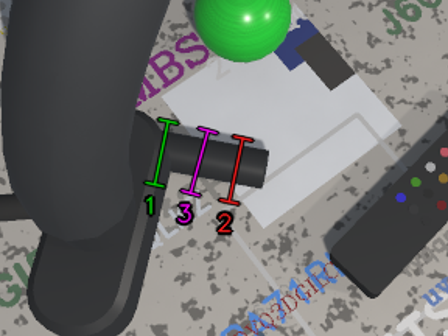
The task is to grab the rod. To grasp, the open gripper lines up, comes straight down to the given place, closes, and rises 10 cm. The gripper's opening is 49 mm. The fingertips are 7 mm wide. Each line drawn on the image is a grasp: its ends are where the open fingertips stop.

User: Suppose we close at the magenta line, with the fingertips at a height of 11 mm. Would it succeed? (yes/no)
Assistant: yes
